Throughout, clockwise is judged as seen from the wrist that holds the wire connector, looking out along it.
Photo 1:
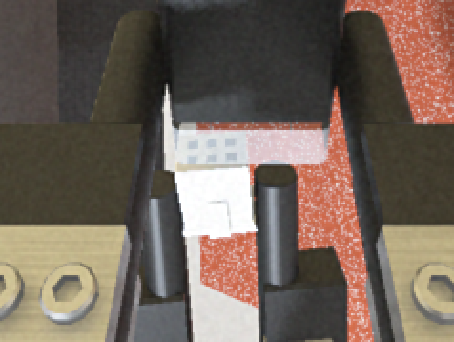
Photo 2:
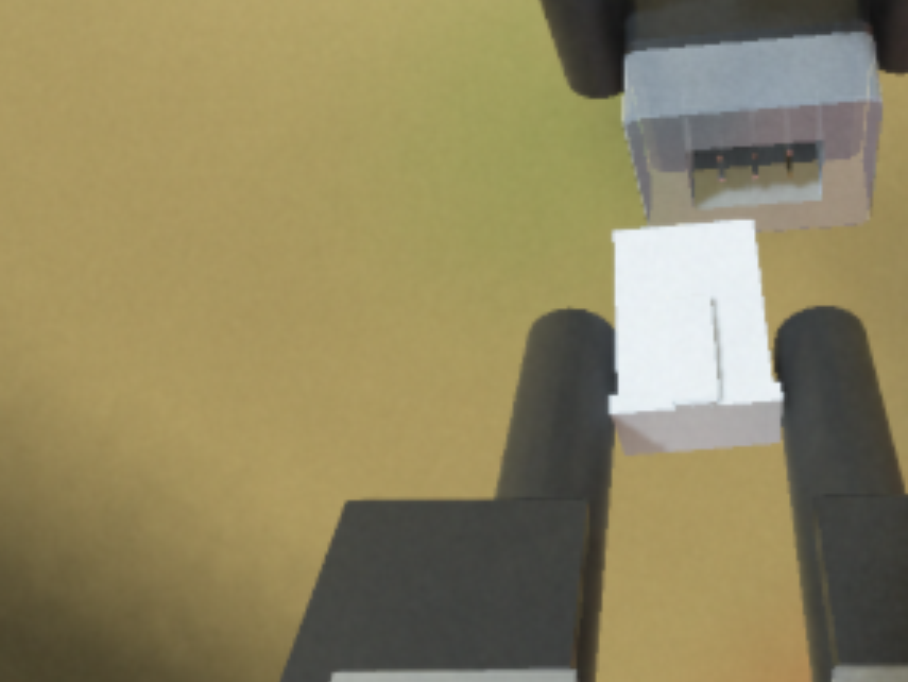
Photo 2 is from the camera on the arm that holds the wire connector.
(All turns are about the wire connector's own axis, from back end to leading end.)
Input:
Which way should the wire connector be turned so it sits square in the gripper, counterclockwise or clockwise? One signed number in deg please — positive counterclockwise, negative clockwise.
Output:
-3
